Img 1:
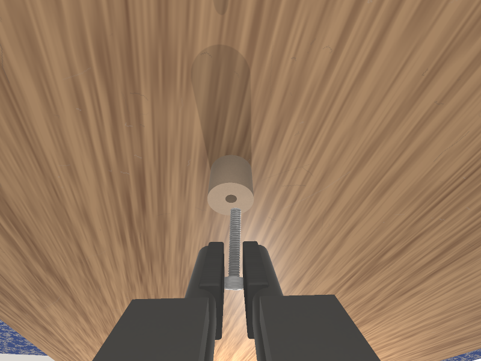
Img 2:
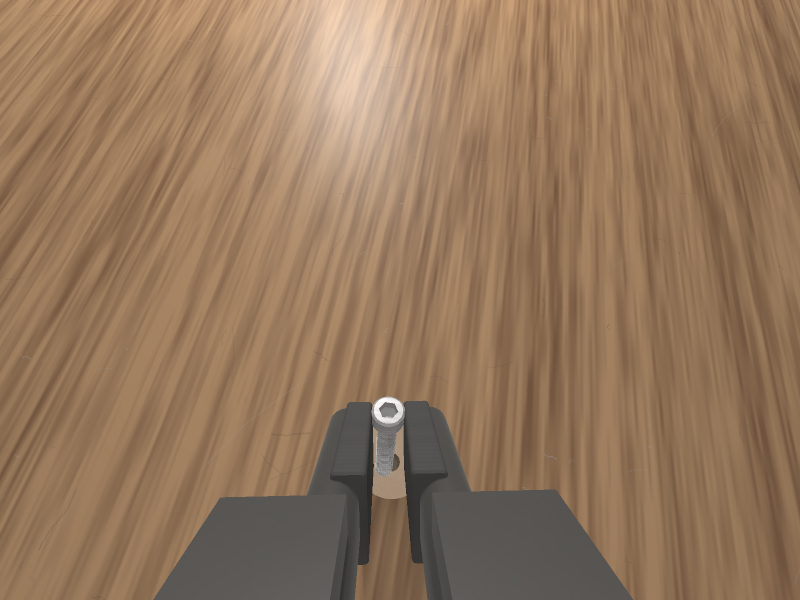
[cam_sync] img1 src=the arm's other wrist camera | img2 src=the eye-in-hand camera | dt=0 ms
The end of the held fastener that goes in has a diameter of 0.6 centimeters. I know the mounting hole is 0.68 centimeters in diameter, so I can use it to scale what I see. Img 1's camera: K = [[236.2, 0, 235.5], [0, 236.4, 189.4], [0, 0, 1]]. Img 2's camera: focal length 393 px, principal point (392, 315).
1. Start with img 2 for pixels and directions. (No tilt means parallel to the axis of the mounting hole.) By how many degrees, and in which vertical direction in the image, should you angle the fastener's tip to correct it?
20° up
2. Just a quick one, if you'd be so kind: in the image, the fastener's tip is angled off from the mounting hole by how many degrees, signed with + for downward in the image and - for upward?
+20°
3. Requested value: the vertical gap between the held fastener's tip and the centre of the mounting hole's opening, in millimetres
10.8 mm
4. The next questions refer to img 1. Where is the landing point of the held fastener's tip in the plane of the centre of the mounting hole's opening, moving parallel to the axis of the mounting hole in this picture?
(235, 195)
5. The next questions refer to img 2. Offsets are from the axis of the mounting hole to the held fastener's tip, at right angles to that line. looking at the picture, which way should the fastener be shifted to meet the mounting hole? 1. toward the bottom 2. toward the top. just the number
2
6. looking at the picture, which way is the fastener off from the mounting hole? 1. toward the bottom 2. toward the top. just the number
1
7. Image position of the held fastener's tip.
(383, 468)
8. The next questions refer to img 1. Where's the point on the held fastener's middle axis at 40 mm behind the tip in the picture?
(233, 287)
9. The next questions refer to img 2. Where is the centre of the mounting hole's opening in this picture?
(390, 462)
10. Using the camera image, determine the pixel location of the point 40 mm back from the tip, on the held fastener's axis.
(388, 411)
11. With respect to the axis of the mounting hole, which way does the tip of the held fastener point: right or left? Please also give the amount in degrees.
Left, 1°
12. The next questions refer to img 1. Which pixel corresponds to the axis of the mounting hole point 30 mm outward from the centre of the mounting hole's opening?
(230, 241)
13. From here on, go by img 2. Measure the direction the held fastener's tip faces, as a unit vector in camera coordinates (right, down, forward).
[-0.05, 0.68, 0.73]
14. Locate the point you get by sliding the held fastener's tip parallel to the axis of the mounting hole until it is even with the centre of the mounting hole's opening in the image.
(383, 469)
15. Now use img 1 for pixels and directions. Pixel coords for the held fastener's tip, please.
(235, 209)
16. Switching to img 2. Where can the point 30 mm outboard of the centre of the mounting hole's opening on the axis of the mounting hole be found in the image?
(393, 457)
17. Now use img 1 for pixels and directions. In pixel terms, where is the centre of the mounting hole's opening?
(231, 198)
